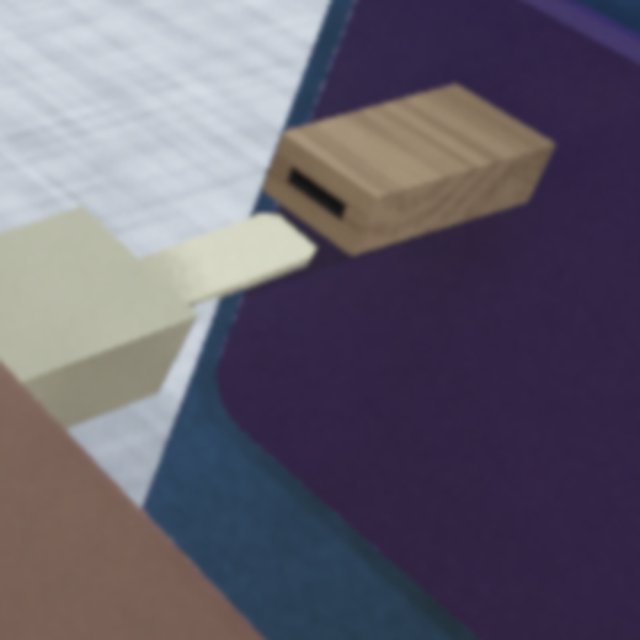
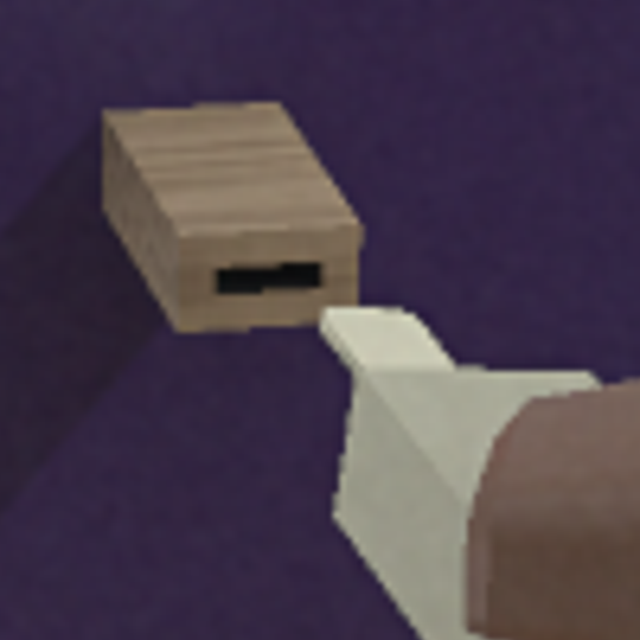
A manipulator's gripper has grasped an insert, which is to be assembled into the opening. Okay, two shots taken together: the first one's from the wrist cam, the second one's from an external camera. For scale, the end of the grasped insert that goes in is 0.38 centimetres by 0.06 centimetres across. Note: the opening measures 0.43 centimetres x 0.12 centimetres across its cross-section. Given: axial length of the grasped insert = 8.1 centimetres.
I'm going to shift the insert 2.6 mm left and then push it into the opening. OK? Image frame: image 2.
No. Swing the insert's tail end 3° left, pivoting on its tip. Twist it 7° counterclockwise, as seen from its tail end. Then make that move, and guide it straight in.
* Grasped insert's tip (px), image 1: (295, 234)
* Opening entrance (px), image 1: (316, 193)
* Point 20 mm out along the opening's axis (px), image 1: (32, 275)
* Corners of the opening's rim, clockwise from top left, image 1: (292, 165), (348, 204), (341, 221), (285, 181)
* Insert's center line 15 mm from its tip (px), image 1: (86, 310)
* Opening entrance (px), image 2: (269, 278)
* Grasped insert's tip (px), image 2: (360, 313)
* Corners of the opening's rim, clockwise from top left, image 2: (215, 268), (323, 260), (322, 288), (214, 295)
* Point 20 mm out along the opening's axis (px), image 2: (398, 479)
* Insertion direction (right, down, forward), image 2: [-0.24, -0.40, 0.89]
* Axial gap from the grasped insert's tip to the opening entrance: 4.1 mm
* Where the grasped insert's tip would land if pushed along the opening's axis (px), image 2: (335, 275)
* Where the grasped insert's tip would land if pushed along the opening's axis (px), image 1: (350, 218)

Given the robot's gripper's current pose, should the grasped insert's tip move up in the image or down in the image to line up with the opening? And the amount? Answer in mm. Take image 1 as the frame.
1.9 mm up

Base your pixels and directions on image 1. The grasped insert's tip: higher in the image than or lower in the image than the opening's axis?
Lower
